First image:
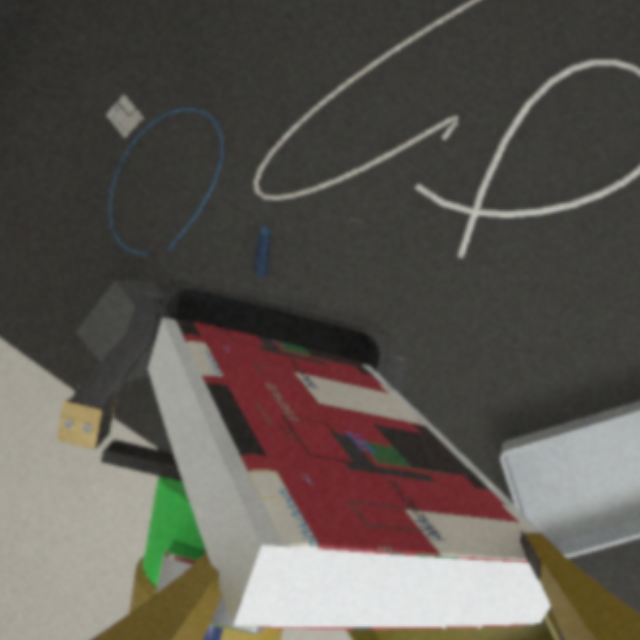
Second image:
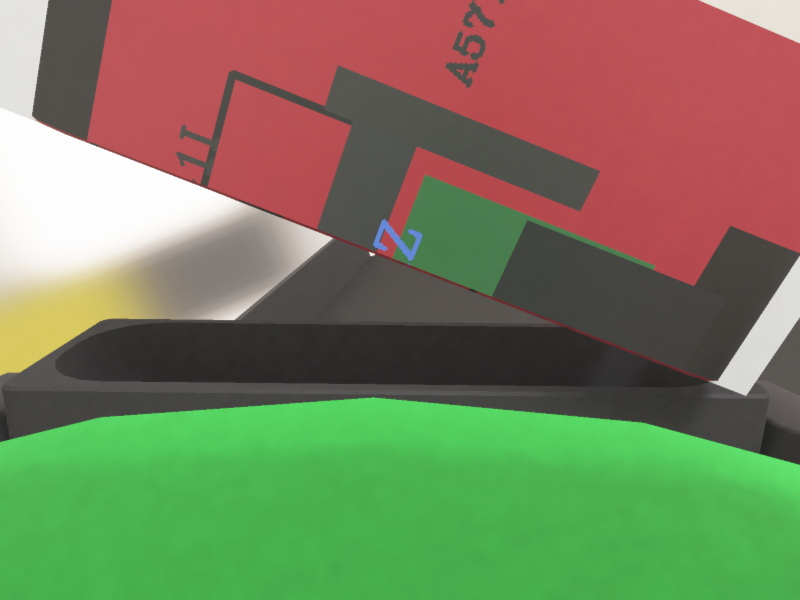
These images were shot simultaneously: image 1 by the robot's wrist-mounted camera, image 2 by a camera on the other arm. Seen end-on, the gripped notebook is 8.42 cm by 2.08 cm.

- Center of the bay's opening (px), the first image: (271, 338)
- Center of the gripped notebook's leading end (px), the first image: (266, 366)
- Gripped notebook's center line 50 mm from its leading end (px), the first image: (311, 429)
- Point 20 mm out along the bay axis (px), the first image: (270, 347)
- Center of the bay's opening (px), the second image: (389, 350)
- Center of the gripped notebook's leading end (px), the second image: (393, 233)
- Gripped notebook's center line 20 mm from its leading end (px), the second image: (459, 62)
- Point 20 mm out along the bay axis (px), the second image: (391, 203)
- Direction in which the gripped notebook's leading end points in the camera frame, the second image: [-0.35, 0.87, 0.35]
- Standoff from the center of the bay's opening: 17.4 mm
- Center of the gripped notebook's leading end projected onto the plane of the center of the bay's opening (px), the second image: (391, 372)
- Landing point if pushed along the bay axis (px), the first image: (267, 357)
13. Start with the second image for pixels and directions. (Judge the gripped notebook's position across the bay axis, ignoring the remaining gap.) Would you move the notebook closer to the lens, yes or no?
No
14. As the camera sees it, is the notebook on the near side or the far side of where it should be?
the near side
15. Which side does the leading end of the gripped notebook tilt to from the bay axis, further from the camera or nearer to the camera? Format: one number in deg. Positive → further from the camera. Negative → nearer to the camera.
6.9
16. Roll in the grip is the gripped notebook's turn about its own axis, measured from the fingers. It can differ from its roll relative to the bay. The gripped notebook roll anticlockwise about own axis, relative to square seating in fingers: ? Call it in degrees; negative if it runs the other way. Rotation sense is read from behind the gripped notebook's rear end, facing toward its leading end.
-24.4
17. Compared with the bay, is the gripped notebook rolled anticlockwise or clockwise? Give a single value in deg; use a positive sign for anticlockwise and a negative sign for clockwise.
-3.6
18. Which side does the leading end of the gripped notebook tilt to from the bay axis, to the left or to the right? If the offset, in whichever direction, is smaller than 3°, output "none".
Left
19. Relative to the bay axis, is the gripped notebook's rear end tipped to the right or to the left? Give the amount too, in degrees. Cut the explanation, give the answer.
Right, 19.8°
